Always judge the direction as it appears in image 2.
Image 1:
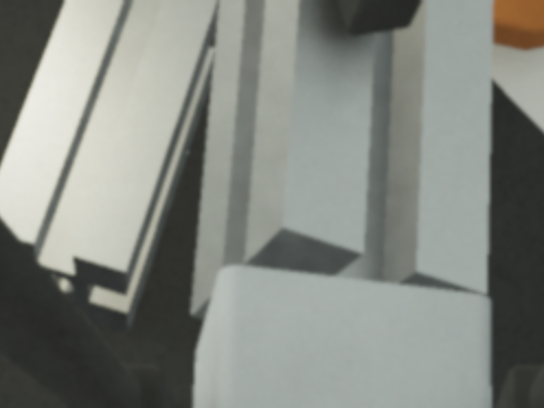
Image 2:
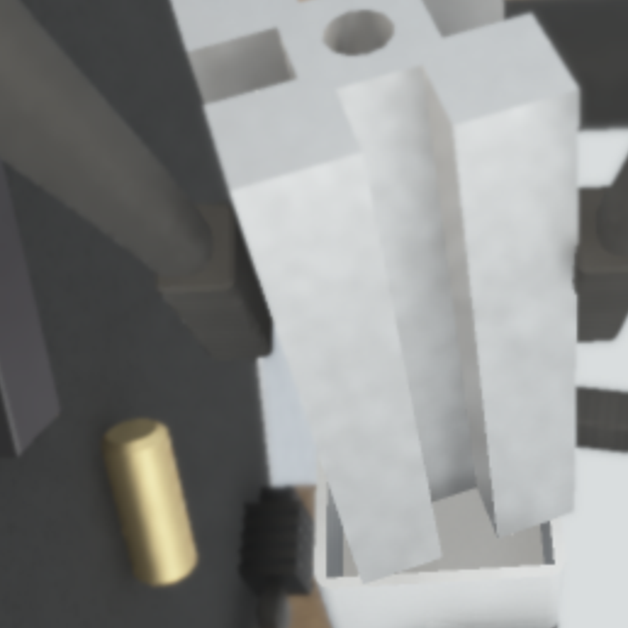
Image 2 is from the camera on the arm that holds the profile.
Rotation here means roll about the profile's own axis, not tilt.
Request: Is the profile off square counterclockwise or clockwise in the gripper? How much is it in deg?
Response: counterclockwise, 16°
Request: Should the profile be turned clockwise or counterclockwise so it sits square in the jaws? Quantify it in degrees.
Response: clockwise, 16°
